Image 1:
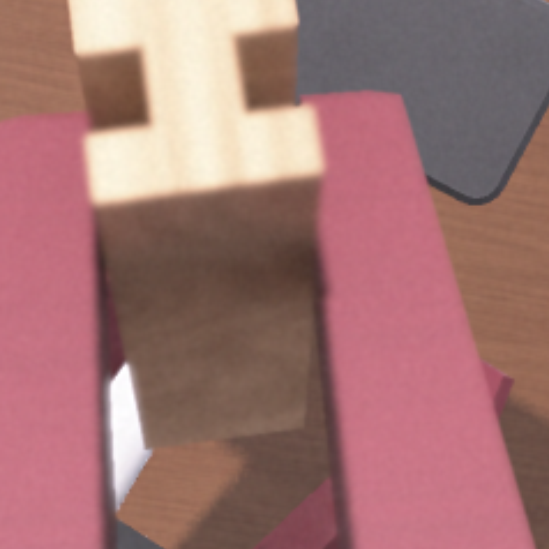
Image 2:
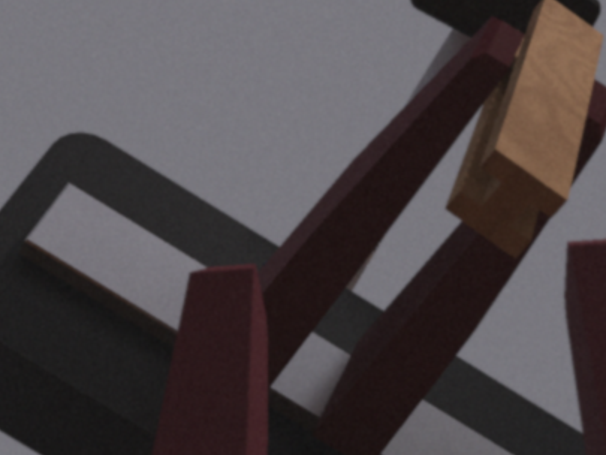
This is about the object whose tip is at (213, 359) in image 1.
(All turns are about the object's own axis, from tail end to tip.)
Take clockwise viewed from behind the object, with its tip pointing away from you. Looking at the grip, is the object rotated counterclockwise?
Yes

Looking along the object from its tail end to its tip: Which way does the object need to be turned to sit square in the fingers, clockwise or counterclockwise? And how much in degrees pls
Clockwise, 4 degrees

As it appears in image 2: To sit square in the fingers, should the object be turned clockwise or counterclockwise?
Counterclockwise

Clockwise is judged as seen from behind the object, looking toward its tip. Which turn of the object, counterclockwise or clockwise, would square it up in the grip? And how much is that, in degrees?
Clockwise, 4 degrees
